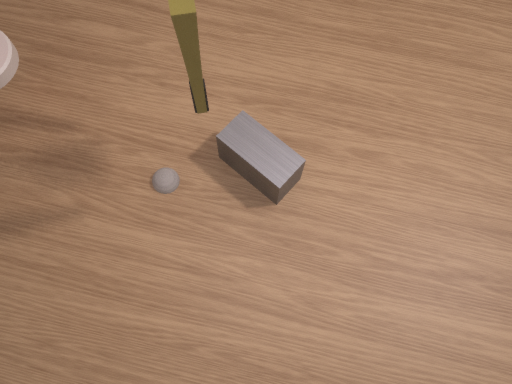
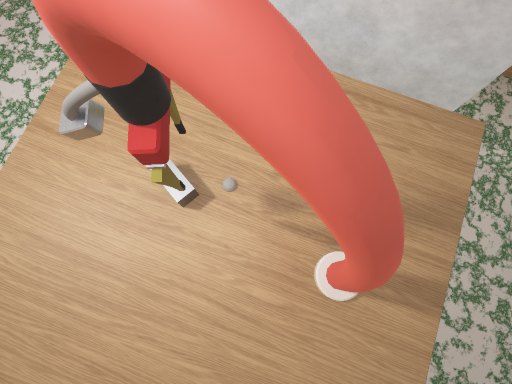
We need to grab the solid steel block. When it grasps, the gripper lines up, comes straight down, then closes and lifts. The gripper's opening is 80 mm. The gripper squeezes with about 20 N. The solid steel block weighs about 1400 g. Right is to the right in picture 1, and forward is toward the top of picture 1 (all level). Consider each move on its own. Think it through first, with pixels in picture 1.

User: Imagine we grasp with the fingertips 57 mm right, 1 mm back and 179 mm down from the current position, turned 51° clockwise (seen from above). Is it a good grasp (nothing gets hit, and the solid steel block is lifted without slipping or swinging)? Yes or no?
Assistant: Open fingertips: [239, 185] and [285, 135]
Their height above the table: 14 mm
Way in: clear.
The fingers overlap it by 38 mm from their tips.
Width at the pads: 40 mm
Once gripped, the pads press on it head-on.
Weight: about 1400 g
Center of mass: [259, 158], 1 mm horizontally from the middle of where it's gripped
The pads can hold that.
Answer: Yes

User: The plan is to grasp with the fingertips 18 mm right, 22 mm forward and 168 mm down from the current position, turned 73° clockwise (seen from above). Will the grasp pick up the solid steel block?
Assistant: Open fingertips: [194, 151] and [260, 121]
Their height above the table: 25 mm
Way in: clear.
The fingers overlap it by 27 mm from their tips.
They meet a corner or a slope.
That's too steep for friction to hold.
Answer: No

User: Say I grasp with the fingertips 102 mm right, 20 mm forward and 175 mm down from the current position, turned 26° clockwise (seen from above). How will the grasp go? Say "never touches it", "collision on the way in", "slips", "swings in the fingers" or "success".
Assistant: Open fingertips: [295, 173] and [312, 111]
Their height above the table: 19 mm
Way in: a finger hits the solid steel block at [303, 163].
Answer: collision on the way in
